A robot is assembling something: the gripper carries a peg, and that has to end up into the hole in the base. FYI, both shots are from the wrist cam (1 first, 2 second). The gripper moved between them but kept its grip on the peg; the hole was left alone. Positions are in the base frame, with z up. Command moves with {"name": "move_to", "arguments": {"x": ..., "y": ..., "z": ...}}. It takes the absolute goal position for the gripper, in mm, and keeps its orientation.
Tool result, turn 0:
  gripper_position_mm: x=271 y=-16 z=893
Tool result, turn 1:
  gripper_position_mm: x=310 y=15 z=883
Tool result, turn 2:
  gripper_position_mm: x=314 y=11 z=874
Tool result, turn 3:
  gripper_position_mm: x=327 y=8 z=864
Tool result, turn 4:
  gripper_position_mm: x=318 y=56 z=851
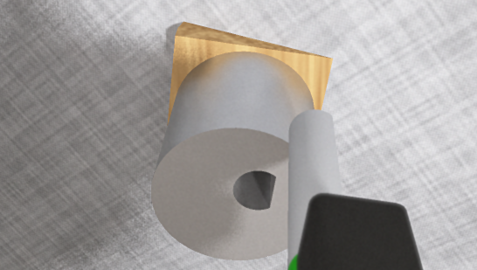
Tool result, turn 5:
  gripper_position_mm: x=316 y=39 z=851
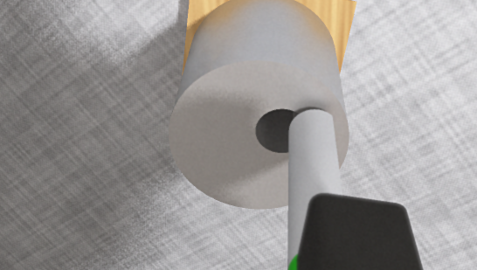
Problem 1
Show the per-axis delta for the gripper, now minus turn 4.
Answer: x=-2 y=-17 z=0
